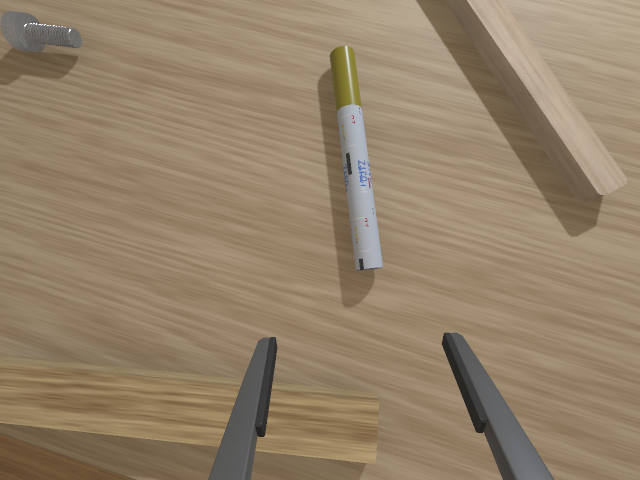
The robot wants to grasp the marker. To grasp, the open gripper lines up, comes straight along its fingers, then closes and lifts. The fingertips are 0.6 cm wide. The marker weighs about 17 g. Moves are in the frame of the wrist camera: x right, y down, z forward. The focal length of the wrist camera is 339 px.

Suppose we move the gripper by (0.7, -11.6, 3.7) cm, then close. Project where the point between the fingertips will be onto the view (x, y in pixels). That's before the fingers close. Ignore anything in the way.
(365, 70)

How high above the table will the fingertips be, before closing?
6.1 cm

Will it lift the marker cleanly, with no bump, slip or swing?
No.
